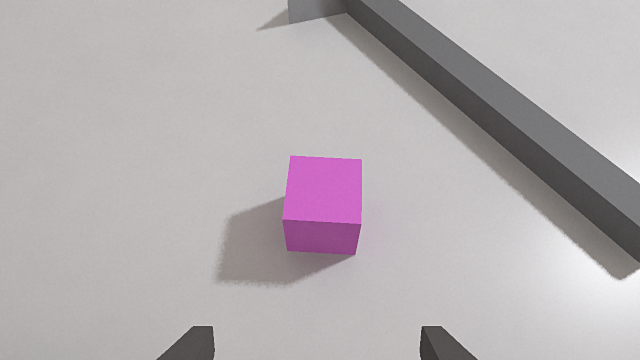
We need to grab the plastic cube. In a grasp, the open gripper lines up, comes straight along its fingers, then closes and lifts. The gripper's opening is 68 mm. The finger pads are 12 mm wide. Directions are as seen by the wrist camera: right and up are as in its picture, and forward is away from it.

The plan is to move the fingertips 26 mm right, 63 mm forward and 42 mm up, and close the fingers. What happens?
A finger hits the plastic cube on the way in.
